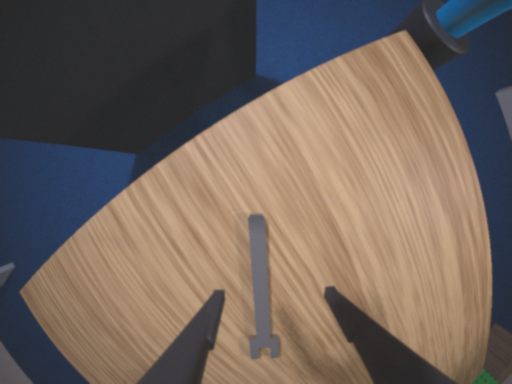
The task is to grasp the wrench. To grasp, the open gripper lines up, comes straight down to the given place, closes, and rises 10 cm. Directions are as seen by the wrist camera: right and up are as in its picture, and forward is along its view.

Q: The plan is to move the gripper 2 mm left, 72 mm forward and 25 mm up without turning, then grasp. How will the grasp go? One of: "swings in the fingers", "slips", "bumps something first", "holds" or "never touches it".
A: never touches it

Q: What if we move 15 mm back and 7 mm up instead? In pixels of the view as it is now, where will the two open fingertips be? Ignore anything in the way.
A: [220, 296] and [333, 292]

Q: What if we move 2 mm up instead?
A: [225, 292] and [324, 289]

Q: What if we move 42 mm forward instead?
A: [232, 269] and [307, 267]

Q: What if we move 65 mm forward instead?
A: [235, 260] and [301, 258]

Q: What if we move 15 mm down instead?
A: [227, 318] and [322, 315]

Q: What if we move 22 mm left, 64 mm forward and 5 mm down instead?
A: [208, 265] and [273, 265]
